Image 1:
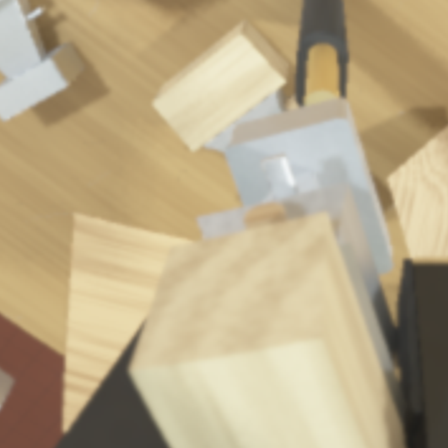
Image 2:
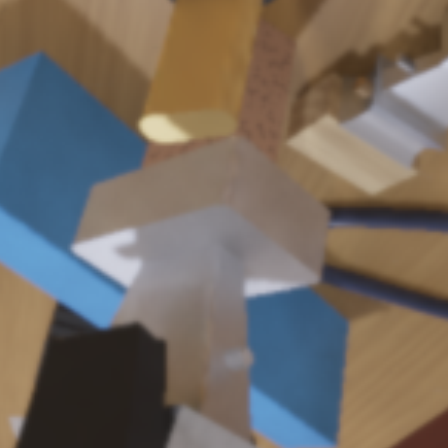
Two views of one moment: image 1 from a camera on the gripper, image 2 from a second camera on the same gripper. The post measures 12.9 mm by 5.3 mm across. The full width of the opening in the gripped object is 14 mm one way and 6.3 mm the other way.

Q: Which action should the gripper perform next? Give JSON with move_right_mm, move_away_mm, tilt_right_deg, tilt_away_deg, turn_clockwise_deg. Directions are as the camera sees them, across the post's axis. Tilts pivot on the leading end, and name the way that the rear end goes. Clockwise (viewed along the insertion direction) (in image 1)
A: {"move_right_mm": 1.0, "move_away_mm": -4.4, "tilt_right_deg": 1, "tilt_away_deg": 2, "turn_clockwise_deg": 19}
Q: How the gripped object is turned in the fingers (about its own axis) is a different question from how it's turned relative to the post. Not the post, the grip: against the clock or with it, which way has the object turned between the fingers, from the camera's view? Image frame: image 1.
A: against
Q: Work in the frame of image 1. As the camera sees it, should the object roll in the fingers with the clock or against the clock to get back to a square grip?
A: with the clock
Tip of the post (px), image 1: [320, 129]
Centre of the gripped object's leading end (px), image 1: [313, 185]
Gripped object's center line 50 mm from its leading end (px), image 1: [298, 426]
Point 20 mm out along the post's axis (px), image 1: [320, 188]
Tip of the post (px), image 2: [187, 126]
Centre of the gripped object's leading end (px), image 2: [207, 198]
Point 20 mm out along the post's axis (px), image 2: [153, 264]
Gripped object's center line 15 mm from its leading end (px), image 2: [178, 315]
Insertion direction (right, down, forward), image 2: [0.20, -0.81, 0.55]
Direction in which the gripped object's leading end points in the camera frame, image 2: [0.23, -0.82, 0.53]
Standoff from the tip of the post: 10.8 mm
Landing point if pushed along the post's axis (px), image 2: [222, 126]
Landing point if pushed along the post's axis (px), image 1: [314, 154]
